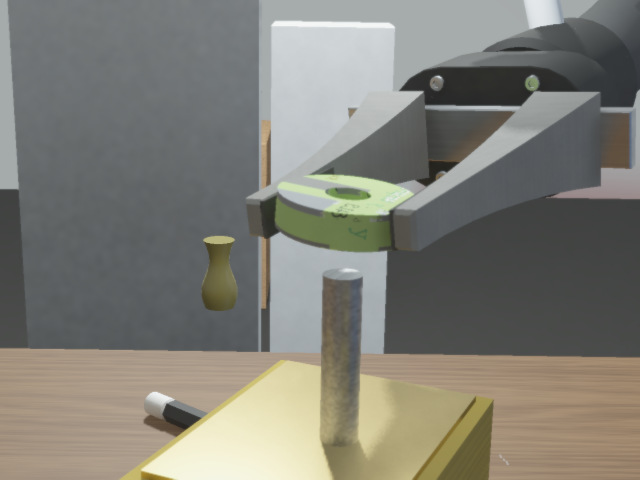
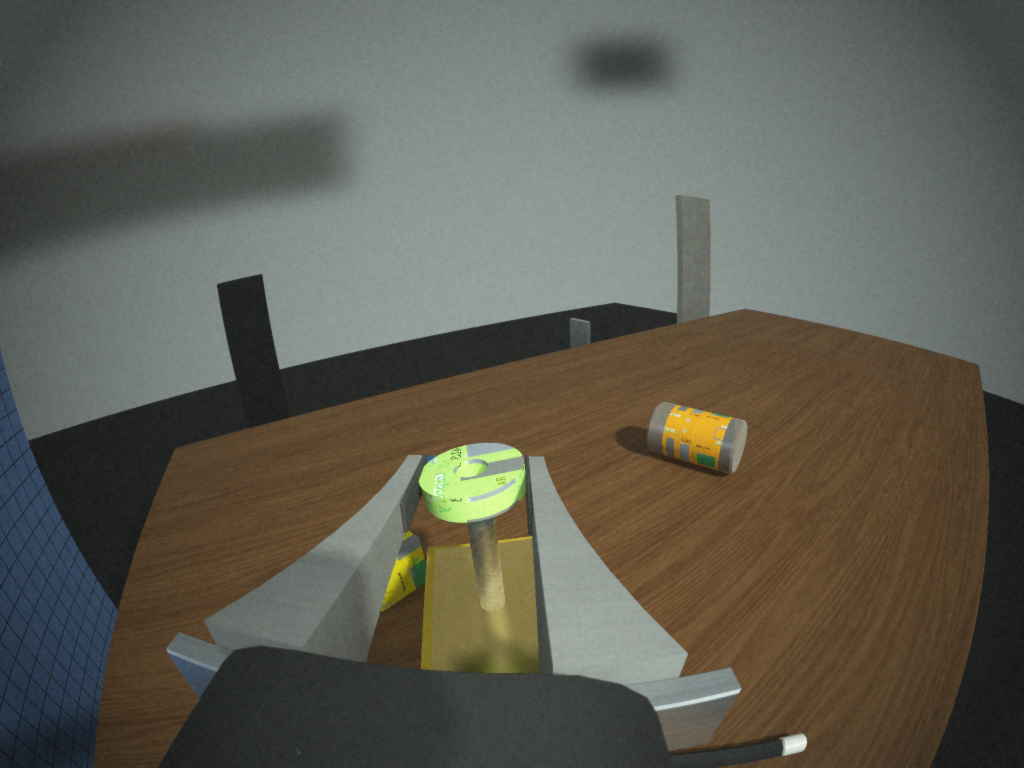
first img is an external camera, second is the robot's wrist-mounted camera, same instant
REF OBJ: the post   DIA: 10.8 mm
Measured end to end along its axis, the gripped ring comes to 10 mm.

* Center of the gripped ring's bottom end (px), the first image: [344, 229]
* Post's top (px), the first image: [342, 274]
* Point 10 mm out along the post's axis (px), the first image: [343, 237]
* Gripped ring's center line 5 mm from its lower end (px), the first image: [346, 211]
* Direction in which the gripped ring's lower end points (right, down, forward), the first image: [-0.09, 0.95, 0.31]
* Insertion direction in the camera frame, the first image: [-0.02, 0.97, 0.25]
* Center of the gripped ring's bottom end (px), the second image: [476, 491]
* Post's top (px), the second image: [480, 518]
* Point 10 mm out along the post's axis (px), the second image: [477, 496]
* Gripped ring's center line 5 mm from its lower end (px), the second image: [473, 479]
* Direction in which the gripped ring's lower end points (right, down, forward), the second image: [0.16, 0.93, 0.32]
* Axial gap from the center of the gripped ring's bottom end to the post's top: 12 mm
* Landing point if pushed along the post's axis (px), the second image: [479, 518]
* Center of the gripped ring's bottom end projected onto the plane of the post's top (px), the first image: [343, 274]
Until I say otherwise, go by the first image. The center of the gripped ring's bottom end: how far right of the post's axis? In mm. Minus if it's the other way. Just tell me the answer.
0
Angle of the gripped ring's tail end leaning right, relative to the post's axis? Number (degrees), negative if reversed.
+4
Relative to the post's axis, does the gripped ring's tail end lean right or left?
Right
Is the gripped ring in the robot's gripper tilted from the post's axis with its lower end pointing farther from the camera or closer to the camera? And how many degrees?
3° farther
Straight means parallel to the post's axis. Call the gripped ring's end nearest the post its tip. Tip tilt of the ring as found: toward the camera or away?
As found, the tip is tilted 3° away from the camera.
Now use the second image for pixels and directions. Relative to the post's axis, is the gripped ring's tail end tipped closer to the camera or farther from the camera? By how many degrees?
2° farther
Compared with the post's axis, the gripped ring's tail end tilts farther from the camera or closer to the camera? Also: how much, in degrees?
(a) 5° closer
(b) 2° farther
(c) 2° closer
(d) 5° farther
b
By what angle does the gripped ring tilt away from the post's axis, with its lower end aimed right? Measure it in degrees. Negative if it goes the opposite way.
+5
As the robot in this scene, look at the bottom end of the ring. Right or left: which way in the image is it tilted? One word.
right
